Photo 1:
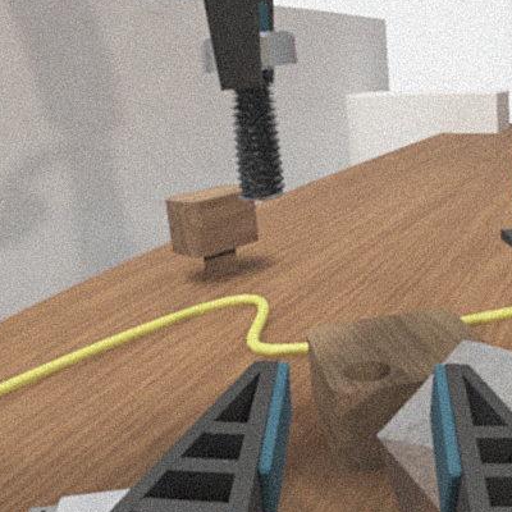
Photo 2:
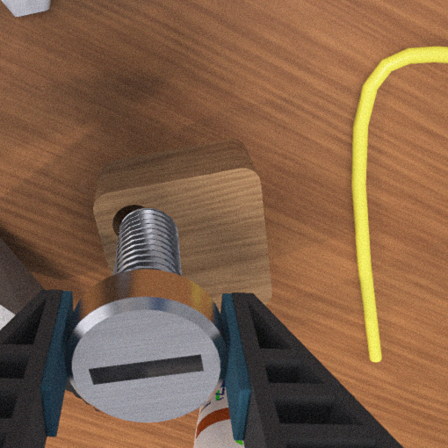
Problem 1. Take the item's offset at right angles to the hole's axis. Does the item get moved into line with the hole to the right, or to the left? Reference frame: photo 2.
left
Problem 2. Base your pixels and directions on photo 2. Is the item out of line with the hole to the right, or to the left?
right
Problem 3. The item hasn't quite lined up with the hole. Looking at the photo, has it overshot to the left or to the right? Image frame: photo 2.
It has overshot to the right.
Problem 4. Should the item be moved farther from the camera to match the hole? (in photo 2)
Yes
